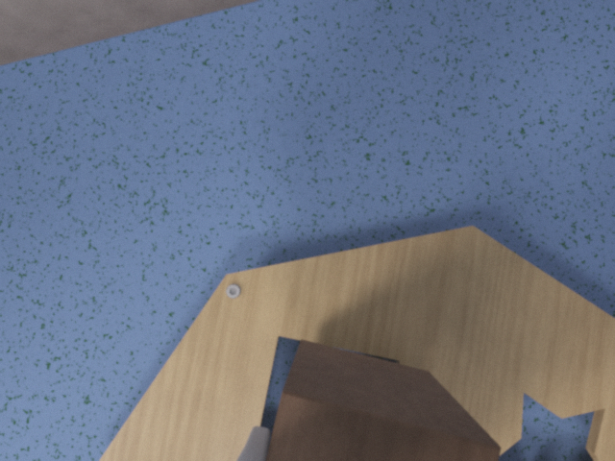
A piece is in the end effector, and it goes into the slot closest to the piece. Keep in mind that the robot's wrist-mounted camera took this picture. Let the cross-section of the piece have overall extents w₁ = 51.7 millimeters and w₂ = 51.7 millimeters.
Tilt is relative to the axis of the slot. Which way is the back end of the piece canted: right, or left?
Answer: It's canted left.
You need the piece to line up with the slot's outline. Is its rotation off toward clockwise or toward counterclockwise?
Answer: It's off toward clockwise.
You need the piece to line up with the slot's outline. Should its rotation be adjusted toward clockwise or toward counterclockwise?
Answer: It should be adjusted toward counterclockwise.
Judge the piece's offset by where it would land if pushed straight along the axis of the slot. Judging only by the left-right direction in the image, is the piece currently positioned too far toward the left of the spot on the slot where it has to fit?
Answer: No
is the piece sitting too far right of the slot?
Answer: yes
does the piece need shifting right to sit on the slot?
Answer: no
